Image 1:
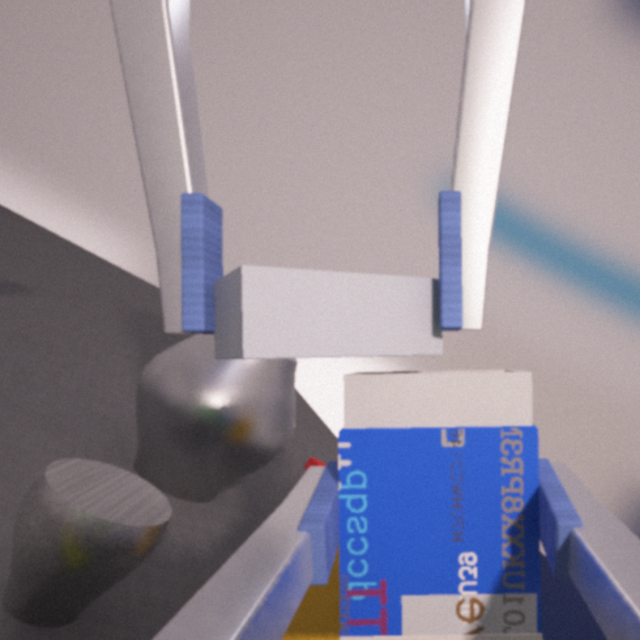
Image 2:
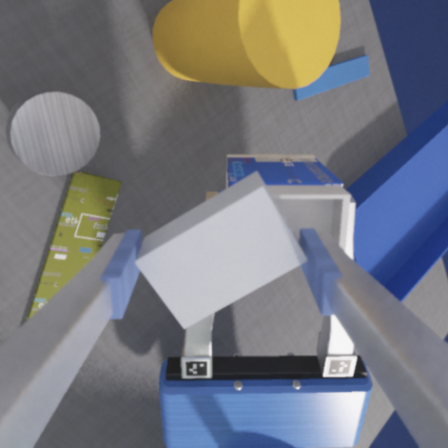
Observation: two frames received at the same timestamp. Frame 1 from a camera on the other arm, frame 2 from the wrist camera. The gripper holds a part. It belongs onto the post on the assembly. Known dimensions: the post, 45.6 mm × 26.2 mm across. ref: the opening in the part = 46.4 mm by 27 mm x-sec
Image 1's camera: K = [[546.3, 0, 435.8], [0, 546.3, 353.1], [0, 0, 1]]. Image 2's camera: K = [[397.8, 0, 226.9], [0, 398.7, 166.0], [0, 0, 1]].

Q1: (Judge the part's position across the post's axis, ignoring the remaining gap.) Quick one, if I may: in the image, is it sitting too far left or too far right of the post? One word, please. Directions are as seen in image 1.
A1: left

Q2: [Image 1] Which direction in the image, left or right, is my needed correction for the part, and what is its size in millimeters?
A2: Right, 28.2 mm
